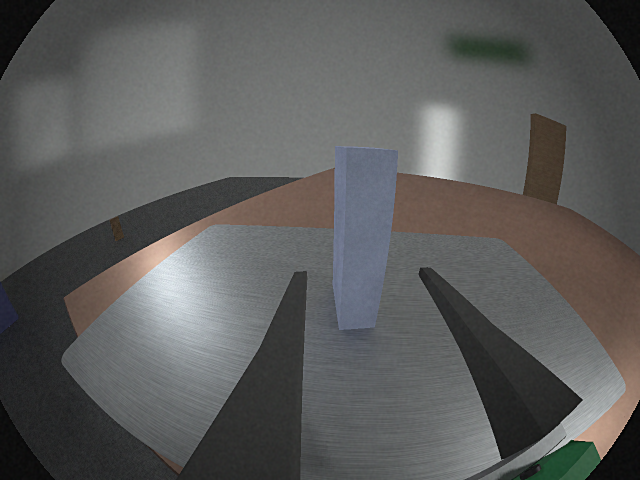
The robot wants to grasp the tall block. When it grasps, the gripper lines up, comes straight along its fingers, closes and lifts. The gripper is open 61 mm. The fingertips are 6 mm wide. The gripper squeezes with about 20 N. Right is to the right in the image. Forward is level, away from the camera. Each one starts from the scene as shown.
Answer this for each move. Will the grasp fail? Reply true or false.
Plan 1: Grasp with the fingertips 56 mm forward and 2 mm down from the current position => false
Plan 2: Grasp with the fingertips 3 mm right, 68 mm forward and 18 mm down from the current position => false
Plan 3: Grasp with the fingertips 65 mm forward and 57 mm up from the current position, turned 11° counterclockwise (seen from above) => false
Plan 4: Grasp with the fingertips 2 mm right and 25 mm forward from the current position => false
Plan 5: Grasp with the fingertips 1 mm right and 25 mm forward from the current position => false
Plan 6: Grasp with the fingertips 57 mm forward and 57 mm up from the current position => false
